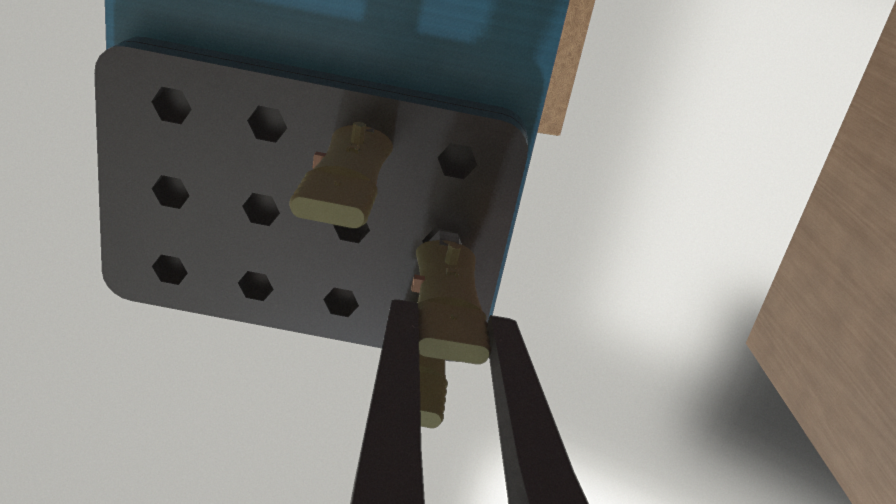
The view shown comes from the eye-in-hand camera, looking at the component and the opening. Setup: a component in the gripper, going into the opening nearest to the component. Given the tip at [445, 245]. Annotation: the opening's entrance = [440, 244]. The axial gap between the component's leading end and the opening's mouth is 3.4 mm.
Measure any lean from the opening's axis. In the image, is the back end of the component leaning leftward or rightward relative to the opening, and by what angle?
Rightward, 6°
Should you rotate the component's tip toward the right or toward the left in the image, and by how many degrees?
Toward the right, 6°
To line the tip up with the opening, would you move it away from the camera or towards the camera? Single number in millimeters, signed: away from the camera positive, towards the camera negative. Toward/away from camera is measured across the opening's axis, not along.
+1
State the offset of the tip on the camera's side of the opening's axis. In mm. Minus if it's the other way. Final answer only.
+1
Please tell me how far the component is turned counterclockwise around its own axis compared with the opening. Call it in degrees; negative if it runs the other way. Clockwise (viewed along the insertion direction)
-2
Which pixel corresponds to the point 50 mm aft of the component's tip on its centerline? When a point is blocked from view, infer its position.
[452, 341]
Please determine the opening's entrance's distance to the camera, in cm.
23.1 cm
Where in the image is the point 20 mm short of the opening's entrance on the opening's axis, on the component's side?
[435, 276]
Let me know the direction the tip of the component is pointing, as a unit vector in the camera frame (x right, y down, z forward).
[-0.04, -0.46, 0.89]
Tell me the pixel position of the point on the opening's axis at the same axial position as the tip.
[440, 249]
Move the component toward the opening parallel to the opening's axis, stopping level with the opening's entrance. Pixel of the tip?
[445, 240]
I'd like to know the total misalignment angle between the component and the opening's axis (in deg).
6 deg
